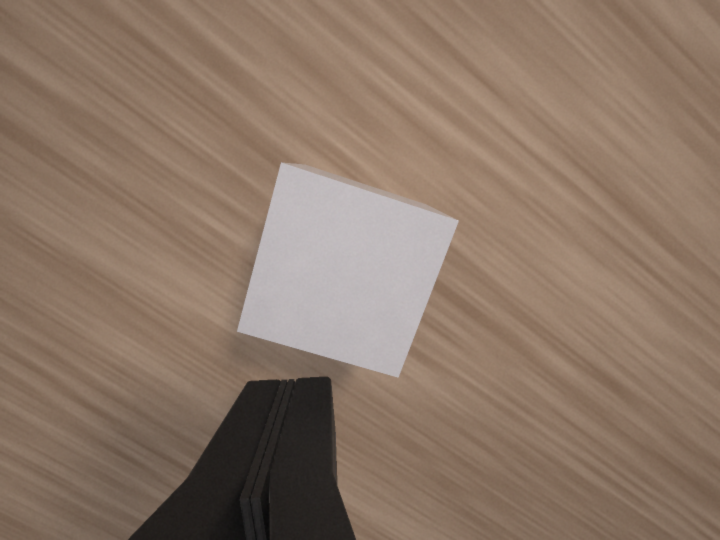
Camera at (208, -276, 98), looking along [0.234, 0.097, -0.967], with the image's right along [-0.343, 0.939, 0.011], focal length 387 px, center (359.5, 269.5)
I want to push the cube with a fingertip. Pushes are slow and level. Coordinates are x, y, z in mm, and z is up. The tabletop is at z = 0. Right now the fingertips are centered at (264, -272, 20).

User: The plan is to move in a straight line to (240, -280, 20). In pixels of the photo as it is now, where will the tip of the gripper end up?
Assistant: (291, 305)

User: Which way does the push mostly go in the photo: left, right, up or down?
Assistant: up

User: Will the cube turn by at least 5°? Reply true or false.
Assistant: true

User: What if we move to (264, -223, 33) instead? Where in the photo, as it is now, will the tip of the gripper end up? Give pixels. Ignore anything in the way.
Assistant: (506, 515)

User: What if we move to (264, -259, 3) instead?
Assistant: (347, 387)

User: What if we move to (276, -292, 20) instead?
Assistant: (192, 425)

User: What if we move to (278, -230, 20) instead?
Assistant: (435, 507)

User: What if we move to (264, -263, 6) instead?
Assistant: (332, 387)

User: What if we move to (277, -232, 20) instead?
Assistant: (428, 501)
